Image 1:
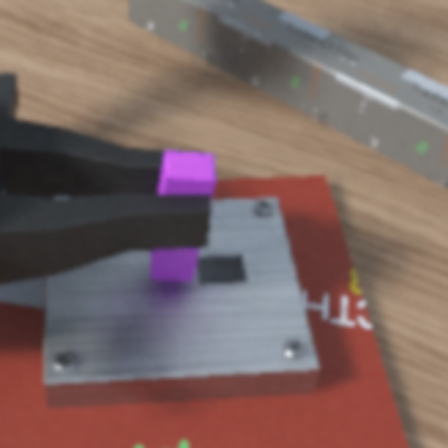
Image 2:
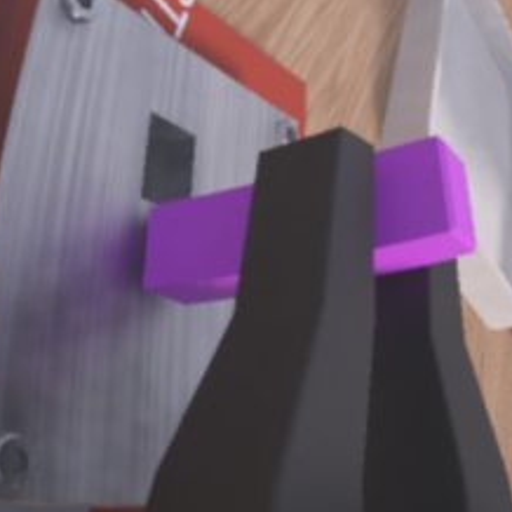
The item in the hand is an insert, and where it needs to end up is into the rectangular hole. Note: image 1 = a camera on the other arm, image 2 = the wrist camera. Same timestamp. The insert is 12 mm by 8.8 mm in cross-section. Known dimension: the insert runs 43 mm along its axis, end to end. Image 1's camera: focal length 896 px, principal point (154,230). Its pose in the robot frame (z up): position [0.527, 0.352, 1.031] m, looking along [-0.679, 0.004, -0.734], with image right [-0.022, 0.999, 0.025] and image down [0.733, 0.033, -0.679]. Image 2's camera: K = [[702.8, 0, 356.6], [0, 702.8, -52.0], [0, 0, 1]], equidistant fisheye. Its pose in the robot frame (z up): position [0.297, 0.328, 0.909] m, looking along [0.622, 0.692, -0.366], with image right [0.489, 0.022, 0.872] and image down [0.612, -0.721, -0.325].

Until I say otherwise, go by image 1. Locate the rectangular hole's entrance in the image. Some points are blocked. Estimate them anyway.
(221,269)
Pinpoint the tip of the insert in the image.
(170,268)
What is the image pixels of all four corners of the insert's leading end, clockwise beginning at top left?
(151,257), (189,259), (190,280), (151,278)
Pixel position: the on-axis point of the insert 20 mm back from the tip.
(179,223)
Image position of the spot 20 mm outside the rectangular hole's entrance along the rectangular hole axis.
(227,220)
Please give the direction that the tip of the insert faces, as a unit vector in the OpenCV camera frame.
[-0.10, 0.63, 0.77]
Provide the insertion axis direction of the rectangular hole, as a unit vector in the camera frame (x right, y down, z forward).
[-0.03, 0.68, 0.73]
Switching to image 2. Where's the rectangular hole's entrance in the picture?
(169,165)
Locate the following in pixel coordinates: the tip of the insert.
(163,257)
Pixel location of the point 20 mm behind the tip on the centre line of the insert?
(288,234)
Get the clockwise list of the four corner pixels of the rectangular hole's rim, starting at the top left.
(150,110), (196,135), (189,218), (140,198)
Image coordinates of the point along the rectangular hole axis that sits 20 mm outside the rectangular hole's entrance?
(281,140)
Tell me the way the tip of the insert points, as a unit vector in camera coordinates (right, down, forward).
[-0.90, 0.34, 0.27]
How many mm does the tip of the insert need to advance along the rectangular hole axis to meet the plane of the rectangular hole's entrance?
0.8 mm
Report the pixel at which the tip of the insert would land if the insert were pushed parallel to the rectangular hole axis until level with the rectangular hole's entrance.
(159,257)
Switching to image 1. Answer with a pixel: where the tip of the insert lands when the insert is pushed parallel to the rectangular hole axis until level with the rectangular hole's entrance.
(170,270)
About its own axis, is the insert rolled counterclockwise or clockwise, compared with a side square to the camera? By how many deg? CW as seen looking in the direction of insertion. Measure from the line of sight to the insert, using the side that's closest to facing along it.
counterclockwise, 10°
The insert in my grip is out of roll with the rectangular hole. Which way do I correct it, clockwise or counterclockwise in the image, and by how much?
Counterclockwise, by 4°.
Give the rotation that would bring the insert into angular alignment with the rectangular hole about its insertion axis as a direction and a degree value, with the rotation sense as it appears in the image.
anticlockwise 4 deg
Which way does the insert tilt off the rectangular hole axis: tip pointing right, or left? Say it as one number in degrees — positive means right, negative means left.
-5
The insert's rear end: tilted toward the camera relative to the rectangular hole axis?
yes
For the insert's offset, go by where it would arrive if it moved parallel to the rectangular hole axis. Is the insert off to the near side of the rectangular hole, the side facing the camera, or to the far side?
near
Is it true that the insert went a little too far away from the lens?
No
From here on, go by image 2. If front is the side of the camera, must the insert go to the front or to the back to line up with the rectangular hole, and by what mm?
To the back, 5.9 mm.
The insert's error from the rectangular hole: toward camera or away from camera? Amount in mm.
Toward camera, 5.9 mm.
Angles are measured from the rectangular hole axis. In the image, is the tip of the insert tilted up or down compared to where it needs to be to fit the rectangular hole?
down
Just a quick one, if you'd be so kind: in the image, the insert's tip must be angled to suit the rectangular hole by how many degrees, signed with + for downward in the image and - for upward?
-2°
